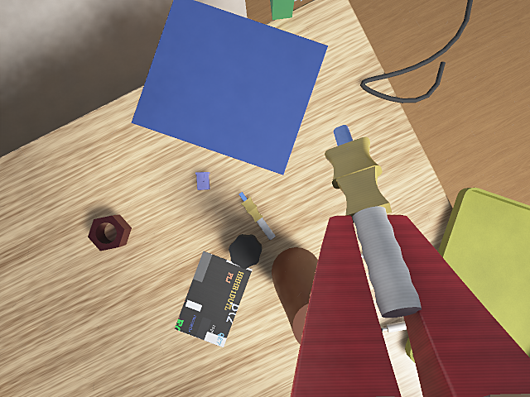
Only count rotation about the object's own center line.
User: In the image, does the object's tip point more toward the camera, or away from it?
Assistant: away
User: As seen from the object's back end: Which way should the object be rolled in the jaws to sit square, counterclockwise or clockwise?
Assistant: clockwise
